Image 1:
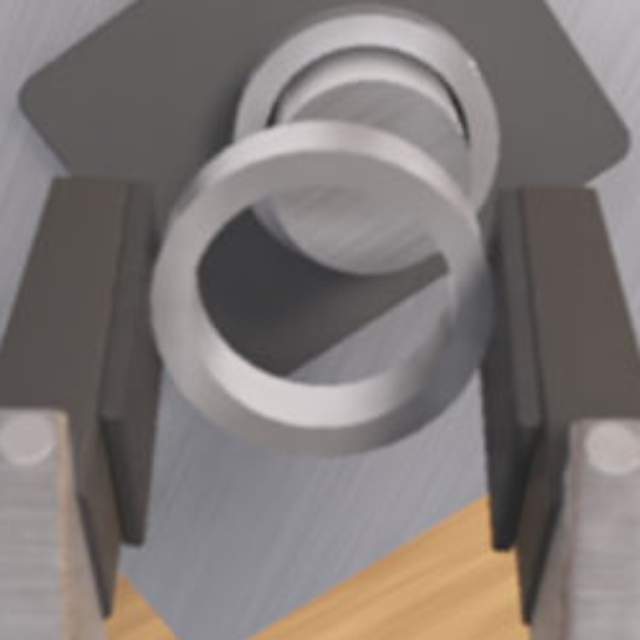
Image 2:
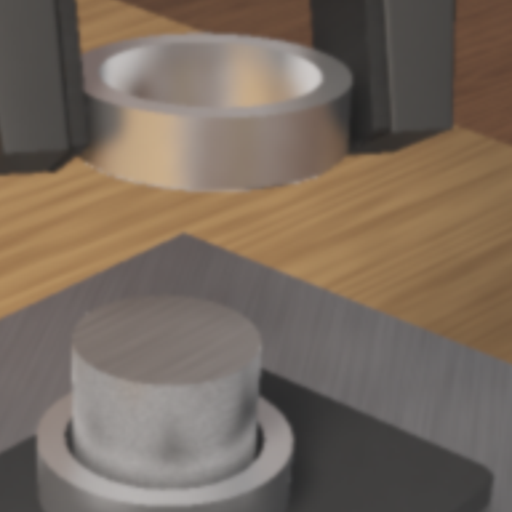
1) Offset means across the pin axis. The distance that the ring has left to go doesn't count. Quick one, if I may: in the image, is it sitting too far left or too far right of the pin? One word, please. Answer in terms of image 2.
right

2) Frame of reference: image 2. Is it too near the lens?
No

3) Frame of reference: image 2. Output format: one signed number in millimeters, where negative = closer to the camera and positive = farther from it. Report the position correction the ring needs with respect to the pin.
-5

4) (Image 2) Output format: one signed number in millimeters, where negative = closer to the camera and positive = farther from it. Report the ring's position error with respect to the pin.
5

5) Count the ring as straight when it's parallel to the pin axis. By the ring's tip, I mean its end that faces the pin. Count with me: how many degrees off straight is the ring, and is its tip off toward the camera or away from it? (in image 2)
4 degrees, toward the camera.

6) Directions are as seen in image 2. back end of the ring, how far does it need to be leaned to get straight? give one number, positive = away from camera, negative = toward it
-4°

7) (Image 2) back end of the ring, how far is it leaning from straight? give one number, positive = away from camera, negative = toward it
+4°
